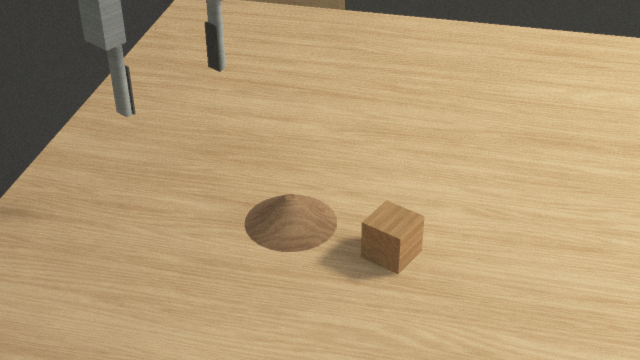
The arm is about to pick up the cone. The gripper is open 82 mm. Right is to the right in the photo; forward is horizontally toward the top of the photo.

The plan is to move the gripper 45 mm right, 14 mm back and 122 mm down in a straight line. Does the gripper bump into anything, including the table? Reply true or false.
true
